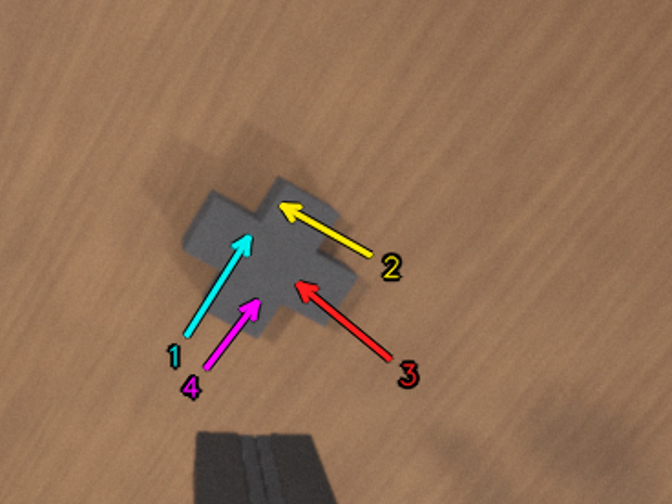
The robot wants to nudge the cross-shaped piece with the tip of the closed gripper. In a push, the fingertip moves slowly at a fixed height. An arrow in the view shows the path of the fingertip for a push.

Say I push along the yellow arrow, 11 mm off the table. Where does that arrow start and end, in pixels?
From [369, 255] to [283, 206]

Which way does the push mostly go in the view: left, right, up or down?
left

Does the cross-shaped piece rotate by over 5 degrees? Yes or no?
Yes
